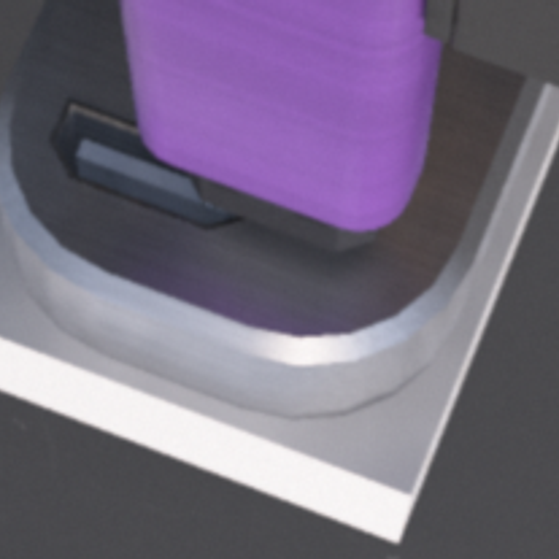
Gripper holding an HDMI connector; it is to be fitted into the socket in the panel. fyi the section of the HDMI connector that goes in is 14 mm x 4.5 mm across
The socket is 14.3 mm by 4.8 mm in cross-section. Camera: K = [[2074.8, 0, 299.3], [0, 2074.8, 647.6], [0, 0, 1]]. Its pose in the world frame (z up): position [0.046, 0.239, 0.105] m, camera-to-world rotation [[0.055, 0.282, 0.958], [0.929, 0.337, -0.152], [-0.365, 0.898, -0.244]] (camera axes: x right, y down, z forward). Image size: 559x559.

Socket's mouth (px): (154, 170)
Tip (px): (281, 199)
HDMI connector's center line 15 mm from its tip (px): (281, 93)
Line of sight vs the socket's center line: 27 deg
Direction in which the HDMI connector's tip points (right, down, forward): [-0.01, 0.22, 0.98]
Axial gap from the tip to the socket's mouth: 2.3 mm
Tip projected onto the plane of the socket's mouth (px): (280, 214)
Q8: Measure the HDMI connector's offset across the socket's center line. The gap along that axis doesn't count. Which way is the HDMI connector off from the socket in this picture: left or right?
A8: right
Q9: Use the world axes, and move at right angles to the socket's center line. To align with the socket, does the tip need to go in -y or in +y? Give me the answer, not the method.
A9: -y
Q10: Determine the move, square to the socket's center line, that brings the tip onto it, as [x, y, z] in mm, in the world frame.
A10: [-0.9, -9.3, 0.2]
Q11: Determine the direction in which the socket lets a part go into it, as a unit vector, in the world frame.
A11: [0.99, -0.10, 0.00]
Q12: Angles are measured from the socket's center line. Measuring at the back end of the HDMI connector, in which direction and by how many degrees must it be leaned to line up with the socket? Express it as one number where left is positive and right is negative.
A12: -2°
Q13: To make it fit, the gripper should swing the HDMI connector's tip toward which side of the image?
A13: Left
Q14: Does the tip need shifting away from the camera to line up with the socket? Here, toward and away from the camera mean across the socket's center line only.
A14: Yes
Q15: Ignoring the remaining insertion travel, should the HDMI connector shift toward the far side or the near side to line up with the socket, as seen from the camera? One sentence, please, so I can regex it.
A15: It should shift toward the far side.
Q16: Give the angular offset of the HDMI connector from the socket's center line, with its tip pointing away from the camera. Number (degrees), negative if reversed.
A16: 2
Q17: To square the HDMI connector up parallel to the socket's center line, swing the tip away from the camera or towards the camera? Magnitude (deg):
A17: 2 deg towards
